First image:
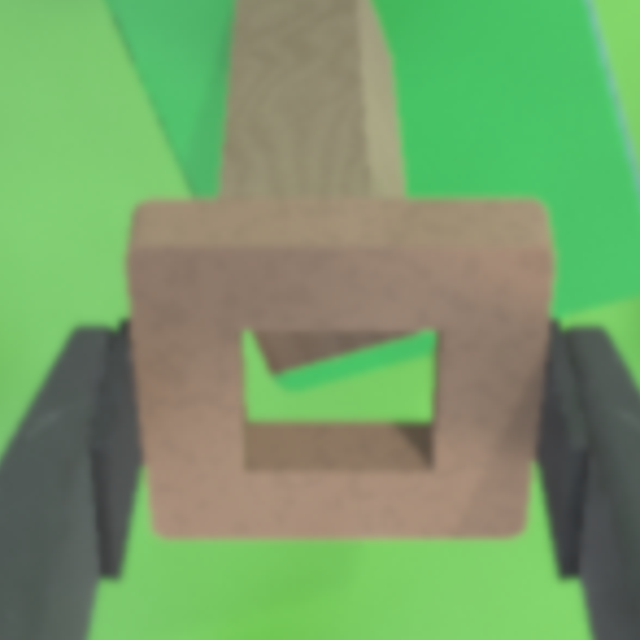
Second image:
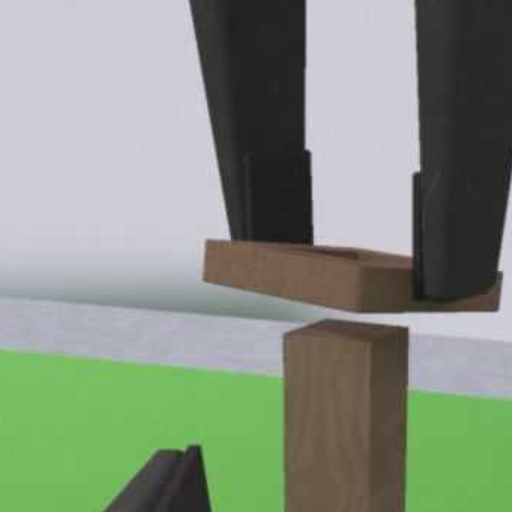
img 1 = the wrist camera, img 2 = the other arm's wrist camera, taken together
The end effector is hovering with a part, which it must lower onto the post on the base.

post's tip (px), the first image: (319, 293)
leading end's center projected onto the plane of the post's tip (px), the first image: (338, 321)
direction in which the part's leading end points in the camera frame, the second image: [-0.12, 0.98, 0.15]
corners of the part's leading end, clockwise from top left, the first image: (130, 196), (548, 196), (519, 485), (158, 486)
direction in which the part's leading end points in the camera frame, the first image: [0.00, -0.60, 0.80]
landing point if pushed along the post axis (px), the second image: (354, 325)
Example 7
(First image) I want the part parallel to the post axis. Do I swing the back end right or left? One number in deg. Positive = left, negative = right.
-1
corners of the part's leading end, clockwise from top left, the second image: (197, 280), (352, 283), (503, 312), (356, 314)
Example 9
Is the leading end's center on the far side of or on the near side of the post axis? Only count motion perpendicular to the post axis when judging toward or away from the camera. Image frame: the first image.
far side
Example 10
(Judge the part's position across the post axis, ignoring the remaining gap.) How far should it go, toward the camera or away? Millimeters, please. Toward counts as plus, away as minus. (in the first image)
+3 mm
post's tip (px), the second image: (347, 329)
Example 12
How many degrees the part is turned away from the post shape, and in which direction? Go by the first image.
19° clockwise
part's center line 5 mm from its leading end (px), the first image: (339, 390)
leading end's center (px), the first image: (339, 351)
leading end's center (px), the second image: (354, 296)
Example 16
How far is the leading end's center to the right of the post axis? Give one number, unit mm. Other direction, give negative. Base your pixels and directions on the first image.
+2
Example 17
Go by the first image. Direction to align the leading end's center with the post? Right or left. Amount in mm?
left, 2 mm
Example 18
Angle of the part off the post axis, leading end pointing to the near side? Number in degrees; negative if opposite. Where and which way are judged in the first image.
+6
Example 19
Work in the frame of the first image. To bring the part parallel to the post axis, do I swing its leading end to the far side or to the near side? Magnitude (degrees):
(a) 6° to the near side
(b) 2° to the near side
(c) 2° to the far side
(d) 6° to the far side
d
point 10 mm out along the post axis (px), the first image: (320, 358)
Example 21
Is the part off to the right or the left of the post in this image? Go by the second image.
The right
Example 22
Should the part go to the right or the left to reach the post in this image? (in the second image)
The left
